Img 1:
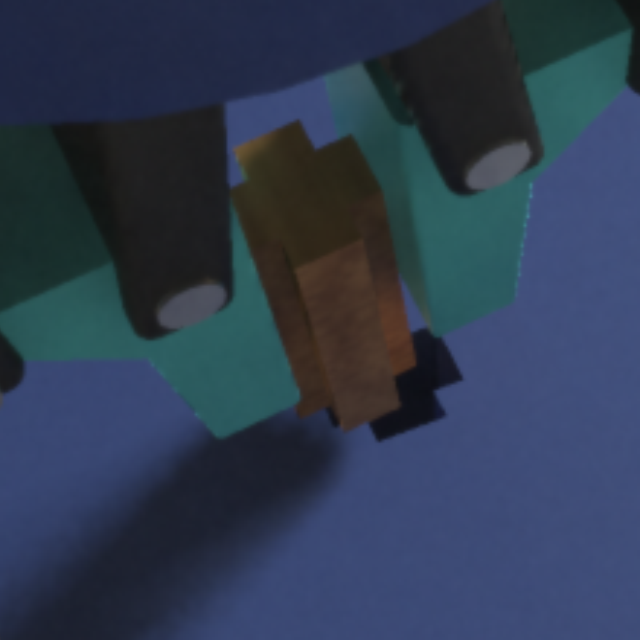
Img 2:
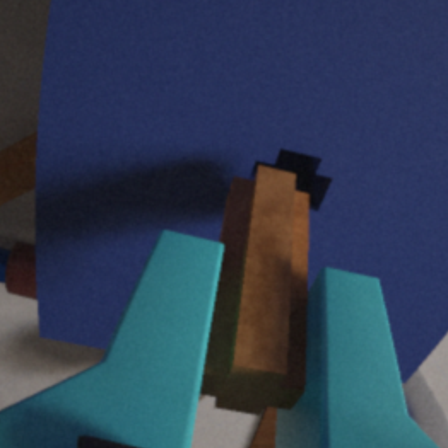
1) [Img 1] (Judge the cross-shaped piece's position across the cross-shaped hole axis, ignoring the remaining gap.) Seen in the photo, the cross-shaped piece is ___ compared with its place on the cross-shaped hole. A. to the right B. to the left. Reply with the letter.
B
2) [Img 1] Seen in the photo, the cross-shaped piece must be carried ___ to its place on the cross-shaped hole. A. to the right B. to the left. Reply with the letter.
A
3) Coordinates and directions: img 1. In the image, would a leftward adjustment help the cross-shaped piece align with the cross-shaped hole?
No
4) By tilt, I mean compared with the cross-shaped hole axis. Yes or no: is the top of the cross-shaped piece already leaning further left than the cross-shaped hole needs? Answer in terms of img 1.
yes
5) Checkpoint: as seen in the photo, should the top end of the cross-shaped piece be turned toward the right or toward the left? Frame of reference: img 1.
right
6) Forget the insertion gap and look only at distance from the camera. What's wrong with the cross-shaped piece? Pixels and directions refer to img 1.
Too close to the camera.
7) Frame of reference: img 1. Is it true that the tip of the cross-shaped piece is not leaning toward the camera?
Yes
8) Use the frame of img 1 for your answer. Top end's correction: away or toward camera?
away
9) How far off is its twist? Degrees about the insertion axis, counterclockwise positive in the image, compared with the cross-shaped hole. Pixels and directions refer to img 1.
+2
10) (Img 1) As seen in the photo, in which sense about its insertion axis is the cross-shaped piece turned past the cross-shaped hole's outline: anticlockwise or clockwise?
anticlockwise
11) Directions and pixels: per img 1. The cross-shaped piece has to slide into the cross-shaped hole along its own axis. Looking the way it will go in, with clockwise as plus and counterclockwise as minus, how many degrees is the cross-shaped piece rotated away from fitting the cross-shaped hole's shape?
-2°
